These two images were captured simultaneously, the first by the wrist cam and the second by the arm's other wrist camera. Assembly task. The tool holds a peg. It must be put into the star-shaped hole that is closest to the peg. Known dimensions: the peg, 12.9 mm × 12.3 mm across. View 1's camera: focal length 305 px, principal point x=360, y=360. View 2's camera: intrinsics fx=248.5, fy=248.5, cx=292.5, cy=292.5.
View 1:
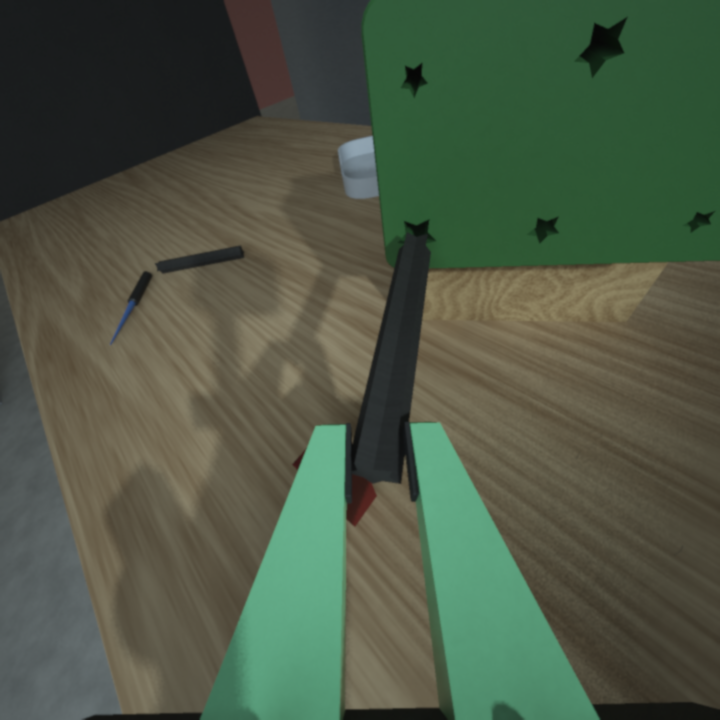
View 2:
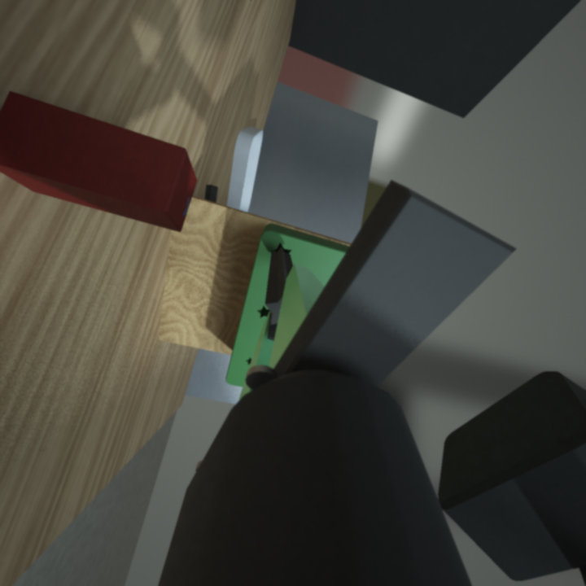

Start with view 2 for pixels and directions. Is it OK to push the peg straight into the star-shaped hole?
Not yet. Turn the peg 8 degrees anticlockwise, as seen from its rear end. Then slide it straight in.
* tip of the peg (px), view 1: x=415, y=245
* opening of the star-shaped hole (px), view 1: x=416, y=236
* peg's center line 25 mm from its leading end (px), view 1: x=408, y=285
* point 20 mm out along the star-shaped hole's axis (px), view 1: x=413, y=265
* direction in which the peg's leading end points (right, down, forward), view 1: [0.21, -0.78, 0.59]
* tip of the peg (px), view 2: x=280, y=256
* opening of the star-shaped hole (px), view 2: x=280, y=254
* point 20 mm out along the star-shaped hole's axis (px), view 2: x=280, y=261
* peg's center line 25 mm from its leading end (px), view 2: x=281, y=265
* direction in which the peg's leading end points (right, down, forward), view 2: [-0.06, -0.34, 0.94]
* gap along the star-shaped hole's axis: 7 mm
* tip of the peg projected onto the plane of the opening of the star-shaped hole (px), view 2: x=280, y=254
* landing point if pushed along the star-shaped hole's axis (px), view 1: x=416, y=236
